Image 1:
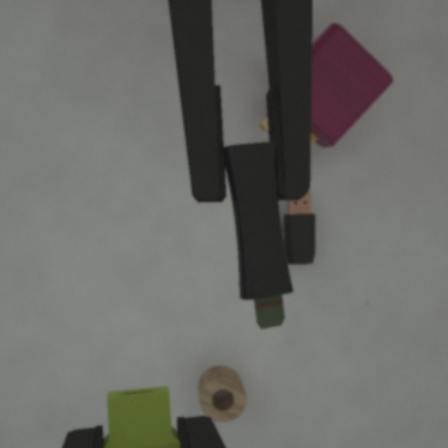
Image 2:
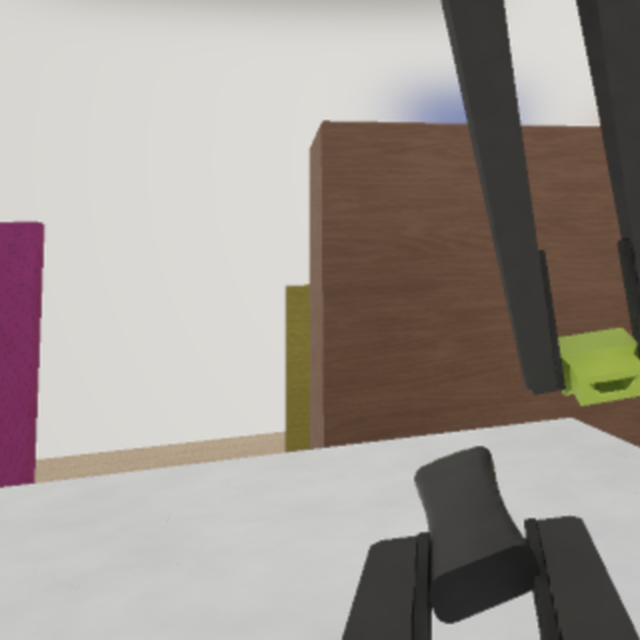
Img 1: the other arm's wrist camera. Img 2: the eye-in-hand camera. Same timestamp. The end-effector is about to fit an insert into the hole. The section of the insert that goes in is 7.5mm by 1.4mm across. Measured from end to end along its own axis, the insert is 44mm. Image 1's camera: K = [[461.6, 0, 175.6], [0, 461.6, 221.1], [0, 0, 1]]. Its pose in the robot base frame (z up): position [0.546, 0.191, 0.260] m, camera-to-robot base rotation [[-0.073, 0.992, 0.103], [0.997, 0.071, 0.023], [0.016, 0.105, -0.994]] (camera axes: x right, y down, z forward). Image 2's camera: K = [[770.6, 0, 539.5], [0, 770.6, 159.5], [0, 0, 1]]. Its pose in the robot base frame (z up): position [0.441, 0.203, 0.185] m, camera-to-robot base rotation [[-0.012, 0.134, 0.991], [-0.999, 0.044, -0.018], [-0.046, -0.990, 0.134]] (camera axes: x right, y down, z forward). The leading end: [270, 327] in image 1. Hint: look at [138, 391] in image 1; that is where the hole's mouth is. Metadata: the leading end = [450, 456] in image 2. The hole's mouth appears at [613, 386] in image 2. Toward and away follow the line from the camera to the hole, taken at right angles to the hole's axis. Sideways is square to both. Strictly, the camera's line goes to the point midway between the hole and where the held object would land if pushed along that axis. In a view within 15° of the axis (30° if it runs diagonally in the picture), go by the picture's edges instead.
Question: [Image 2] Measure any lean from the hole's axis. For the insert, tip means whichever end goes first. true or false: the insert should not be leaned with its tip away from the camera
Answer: true
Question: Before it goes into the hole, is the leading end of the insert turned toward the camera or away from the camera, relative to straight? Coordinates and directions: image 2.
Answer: away
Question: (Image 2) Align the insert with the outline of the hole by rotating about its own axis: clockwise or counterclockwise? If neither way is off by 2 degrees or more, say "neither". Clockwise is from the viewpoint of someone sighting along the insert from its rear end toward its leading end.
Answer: clockwise
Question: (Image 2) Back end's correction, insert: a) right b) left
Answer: b
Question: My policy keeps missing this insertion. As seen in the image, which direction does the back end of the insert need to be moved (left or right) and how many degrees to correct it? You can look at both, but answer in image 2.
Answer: Left, 5 degrees
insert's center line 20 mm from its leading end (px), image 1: [260, 244]
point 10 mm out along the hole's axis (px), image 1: [135, 346]
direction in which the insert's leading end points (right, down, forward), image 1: [0.12, 0.99, 0.00]
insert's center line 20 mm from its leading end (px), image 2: [462, 502]
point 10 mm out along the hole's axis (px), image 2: [627, 405]
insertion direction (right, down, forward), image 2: [-0.16, -0.06, 0.99]
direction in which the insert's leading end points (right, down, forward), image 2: [-0.21, 0.04, 0.98]
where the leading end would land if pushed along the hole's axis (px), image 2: [447, 430]
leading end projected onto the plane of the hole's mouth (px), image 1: [274, 374]
